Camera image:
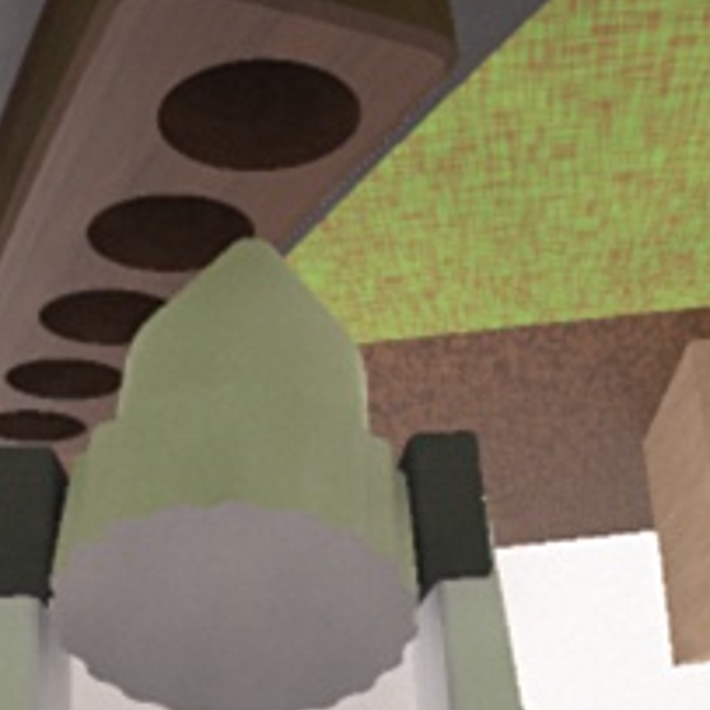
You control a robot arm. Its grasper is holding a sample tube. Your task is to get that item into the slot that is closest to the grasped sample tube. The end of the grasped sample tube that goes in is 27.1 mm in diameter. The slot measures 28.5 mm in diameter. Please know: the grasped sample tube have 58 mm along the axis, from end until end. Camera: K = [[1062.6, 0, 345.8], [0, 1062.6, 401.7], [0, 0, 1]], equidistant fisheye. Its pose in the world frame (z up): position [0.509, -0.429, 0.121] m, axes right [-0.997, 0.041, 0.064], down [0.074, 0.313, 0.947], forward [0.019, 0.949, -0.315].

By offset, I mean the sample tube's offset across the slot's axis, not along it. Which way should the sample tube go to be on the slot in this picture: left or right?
right
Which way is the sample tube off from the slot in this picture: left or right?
left
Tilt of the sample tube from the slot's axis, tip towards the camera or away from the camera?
Away
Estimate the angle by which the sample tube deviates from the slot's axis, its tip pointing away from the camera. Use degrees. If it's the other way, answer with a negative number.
29.3
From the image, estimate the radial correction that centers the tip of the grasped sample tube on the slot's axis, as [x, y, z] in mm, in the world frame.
[-1.6, -0.8, 0.0]
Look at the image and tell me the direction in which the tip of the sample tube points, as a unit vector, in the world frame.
[0.00, 0.49, -0.87]
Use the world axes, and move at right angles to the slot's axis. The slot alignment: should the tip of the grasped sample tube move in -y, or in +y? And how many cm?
-y, 0.08 cm
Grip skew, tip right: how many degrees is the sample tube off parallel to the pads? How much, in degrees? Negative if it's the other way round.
4.0
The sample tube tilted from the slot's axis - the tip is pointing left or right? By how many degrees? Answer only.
Right, 3.0°
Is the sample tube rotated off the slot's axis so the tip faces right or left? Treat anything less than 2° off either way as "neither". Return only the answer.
Right
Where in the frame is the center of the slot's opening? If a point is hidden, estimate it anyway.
[259, 119]
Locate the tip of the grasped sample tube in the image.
[252, 260]
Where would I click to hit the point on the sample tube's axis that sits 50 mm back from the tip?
[236, 559]
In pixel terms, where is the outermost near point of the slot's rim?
[258, 58]
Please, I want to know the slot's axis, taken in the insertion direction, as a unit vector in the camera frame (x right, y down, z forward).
[-0.06, -0.95, 0.31]
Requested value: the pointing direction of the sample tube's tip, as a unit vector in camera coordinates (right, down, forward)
[-0.03, -0.67, 0.74]
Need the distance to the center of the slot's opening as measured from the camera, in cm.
14.9 cm
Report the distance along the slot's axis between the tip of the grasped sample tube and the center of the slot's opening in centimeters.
2.14 cm
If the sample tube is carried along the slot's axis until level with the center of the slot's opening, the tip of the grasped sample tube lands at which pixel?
[248, 123]
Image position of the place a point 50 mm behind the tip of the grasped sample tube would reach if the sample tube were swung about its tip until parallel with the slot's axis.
[269, 649]
